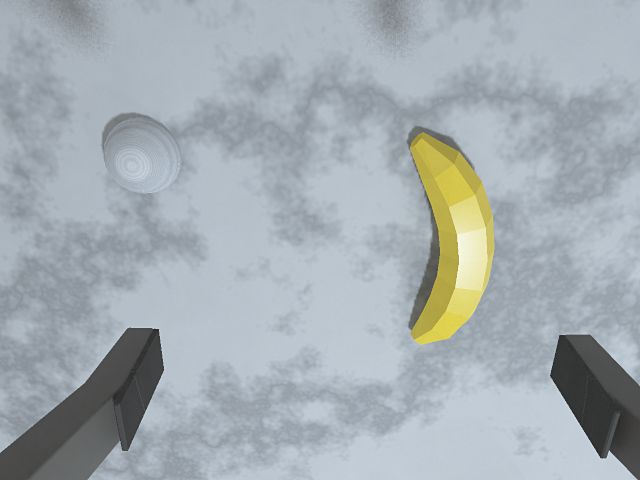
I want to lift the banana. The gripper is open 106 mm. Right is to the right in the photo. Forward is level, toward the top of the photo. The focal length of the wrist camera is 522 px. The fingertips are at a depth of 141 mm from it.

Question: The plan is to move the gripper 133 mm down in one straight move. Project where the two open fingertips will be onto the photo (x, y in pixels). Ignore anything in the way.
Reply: (237, 192) and (448, 195)

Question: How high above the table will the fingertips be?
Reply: 8 mm

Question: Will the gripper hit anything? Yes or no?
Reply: Yes
